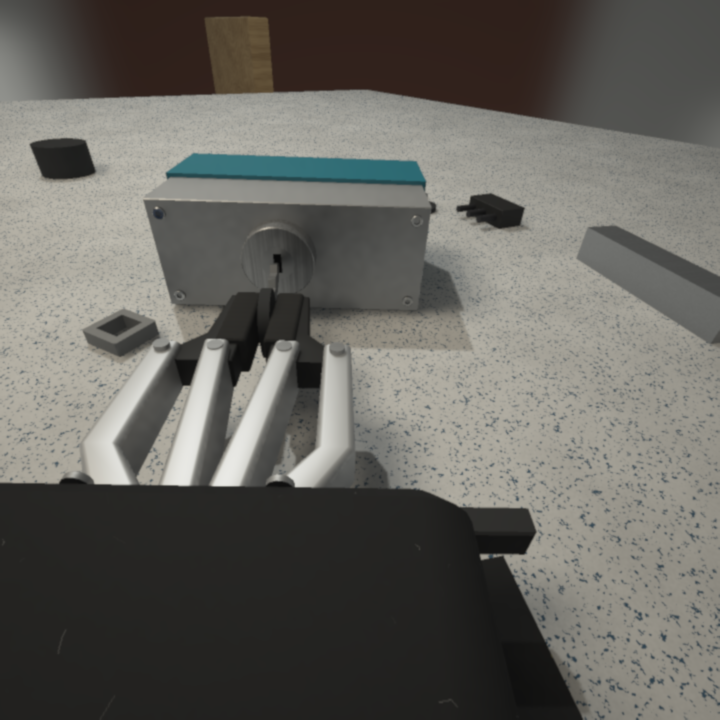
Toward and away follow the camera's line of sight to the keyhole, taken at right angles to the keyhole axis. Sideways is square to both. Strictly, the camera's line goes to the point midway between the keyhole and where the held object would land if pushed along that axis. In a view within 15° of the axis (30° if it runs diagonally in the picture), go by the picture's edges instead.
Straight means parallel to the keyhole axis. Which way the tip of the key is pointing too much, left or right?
It points too much to the left.
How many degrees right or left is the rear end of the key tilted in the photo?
7° right.
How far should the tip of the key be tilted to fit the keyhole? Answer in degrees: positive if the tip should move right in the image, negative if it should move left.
+7°
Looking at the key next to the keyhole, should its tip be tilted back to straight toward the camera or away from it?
Its tip should be tilted back away from the camera.
